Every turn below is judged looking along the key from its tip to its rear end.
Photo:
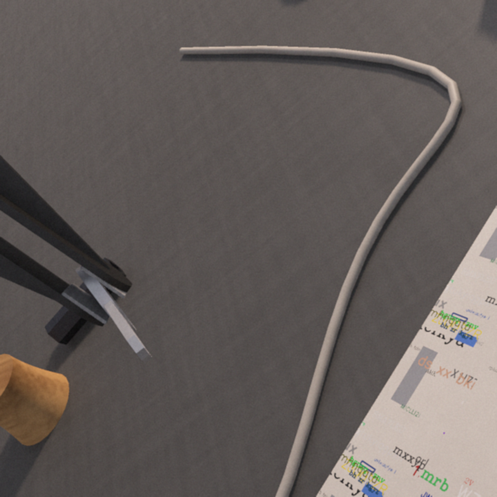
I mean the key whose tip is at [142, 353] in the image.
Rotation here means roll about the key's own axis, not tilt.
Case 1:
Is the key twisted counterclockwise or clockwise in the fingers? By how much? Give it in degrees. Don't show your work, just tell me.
Clockwise, 19.2 degrees
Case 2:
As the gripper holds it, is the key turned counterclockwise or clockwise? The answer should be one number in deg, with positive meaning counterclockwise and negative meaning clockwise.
-19.2
